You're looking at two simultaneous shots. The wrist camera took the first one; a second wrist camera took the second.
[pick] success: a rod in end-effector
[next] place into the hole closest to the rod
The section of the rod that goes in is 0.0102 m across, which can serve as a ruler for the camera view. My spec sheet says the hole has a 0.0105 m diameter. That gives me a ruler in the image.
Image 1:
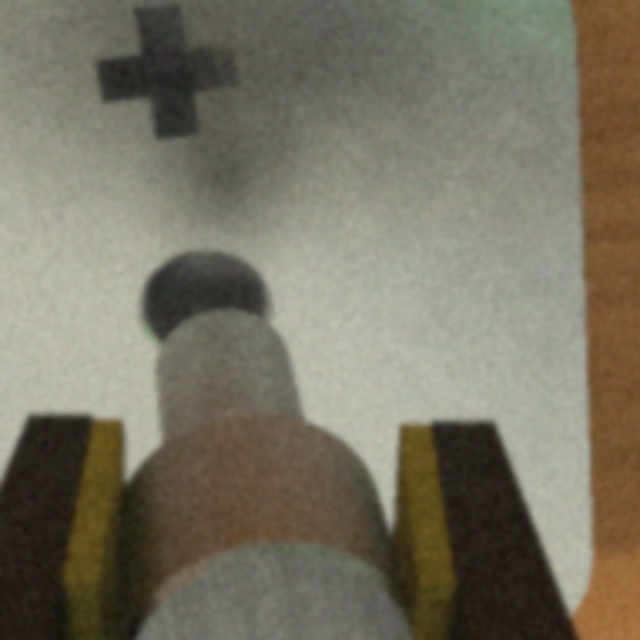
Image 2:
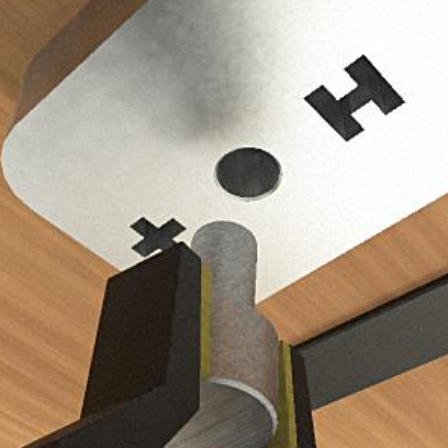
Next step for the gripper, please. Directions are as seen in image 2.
Swing the rod's back end 3 degrees right and 4 degrees away from the camera, pivoting on its tip. Move the rod 3.8 mm right and 0.8 mm towards the camera. Then slide it straight in.
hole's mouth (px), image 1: (205, 310)
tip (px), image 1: (223, 369)
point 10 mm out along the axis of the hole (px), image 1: (204, 371)
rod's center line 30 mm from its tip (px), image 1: (265, 631)
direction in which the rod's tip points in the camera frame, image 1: [-0.11, -0.47, 0.88]
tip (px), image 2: (224, 246)
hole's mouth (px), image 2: (248, 175)
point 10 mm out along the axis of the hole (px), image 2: (248, 216)
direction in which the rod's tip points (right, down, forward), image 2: [0.07, -0.72, 0.69]
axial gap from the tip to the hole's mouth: 15.8 mm
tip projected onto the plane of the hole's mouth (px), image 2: (225, 179)
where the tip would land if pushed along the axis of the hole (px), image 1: (223, 272)
